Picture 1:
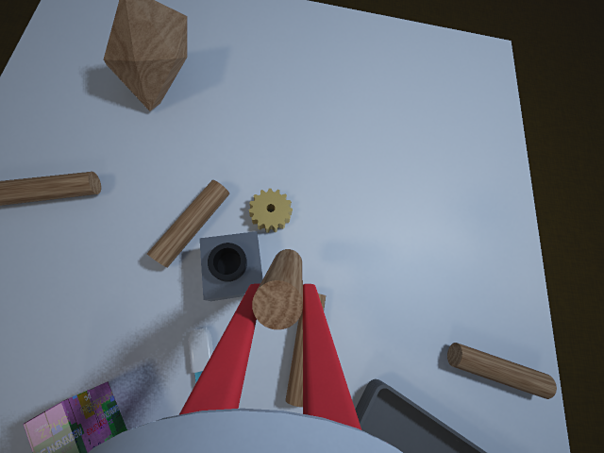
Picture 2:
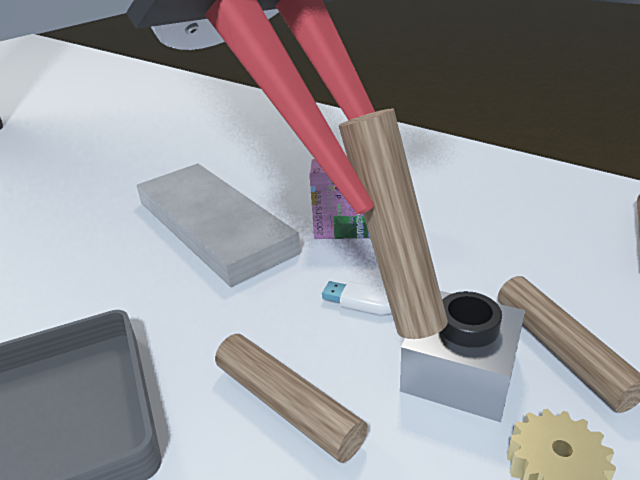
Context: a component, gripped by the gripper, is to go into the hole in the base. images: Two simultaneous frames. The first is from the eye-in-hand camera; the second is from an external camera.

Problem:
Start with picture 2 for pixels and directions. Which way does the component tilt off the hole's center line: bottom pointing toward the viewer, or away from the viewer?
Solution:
Toward
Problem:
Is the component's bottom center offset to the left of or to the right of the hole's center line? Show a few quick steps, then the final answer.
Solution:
Bottom at [421, 325], hole at [470, 310]
Gap along the axis ≈ 23.0 mm
Pushed straight in, it lands at [419, 368]
Its miss has a component of 44.9 px to the left
Scale that way ≈ 2.42 px/mm
Offset = 44.9 / 2.42 = 18.6 mm
So: Left
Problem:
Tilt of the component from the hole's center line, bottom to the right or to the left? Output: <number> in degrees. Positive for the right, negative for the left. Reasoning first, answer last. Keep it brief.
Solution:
Bottom at [421, 325]
50 mm back along its center line: [388, 201]
If it were straight, that would be at [429, 212]
The difference has a component of 44.2 px to the left
At about 2.97 px/mm, that's 44.2 / 2.97 = 14.9 mm
Its tail end leans asin(14.9 / 50) = 17° that way, so its bottom points to the right
So: +17
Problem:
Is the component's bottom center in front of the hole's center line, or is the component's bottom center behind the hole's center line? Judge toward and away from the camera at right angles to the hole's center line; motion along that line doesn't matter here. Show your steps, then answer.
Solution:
Picture 2: bottom at [421, 325], hole at [470, 310]
Picture 1: bottom at [287, 263], hole at [227, 261]
Let g be the gap along the axis, d the offset away from picture 2's camera, and s the offset to the right in picture 2
s ≈ -18.6 mm
In picture 2 it looks -8.5 mm out along the axis: 0.76 g + 0.65 d + 0.03 s = -8.5
In picture 1 it looks 29.2 mm across the axis (right is positive): -0.93 d + 0.38 s = 29.2
Solving: g = 22.9 mm, d = -39.0 mm
So: In front
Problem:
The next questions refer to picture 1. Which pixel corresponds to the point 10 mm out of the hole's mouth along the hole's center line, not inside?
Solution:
[225, 258]
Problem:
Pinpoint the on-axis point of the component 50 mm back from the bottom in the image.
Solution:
[282, 283]
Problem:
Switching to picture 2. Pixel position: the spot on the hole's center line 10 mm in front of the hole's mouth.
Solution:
[472, 293]
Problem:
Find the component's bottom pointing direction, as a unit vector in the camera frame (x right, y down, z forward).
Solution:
[0.29, 0.92, 0.28]
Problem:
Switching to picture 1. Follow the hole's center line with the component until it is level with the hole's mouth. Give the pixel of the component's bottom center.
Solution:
[285, 268]
